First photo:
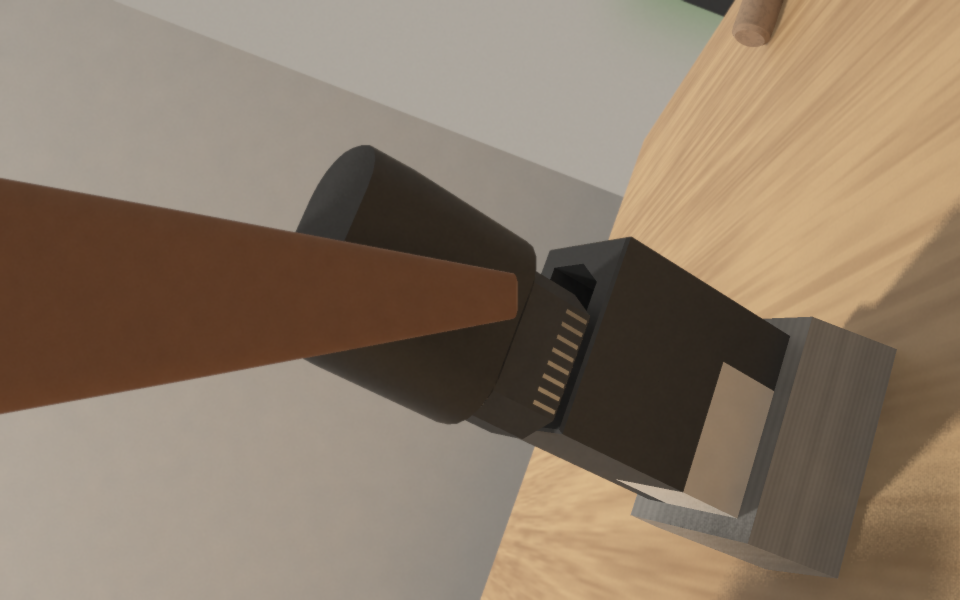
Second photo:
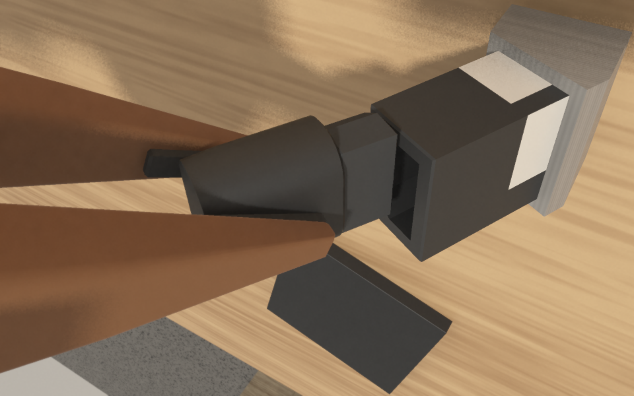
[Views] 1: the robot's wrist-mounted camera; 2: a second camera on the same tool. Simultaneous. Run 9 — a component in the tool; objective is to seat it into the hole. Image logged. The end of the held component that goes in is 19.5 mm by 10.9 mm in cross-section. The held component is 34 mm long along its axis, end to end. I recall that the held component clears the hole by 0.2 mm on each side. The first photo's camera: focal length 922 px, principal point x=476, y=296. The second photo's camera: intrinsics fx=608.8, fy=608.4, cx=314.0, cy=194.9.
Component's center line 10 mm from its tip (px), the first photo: x=486, y=333
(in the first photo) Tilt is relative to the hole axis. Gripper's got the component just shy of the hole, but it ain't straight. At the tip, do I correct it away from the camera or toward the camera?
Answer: Toward
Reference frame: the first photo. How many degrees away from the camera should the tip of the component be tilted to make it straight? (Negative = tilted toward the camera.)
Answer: -5.6°
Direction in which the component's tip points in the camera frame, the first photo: [0.75, 0.43, 0.51]
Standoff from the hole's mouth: 1.6 mm
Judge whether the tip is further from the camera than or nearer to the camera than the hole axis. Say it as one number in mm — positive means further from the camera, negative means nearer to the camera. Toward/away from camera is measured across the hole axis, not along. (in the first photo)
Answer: -4.7
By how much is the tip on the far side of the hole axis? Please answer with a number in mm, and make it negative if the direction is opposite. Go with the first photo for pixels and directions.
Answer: -4.7
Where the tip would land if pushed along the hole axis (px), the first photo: x=554, y=370
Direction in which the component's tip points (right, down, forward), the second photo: [0.90, -0.33, 0.29]
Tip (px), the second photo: x=378, y=158
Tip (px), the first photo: x=545, y=365
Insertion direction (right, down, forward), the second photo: [0.85, -0.40, 0.35]
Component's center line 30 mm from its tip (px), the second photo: x=224, y=213
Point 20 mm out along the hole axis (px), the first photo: x=428, y=264
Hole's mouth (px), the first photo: x=553, y=332
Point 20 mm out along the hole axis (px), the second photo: x=303, y=231
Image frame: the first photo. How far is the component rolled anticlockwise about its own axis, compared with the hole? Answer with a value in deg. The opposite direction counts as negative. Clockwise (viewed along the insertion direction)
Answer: -0.5
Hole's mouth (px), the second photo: x=395, y=186
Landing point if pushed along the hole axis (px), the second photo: x=386, y=154
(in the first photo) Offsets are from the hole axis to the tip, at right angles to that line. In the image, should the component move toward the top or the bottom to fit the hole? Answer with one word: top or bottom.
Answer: top
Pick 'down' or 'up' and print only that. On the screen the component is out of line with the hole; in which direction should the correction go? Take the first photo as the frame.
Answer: up
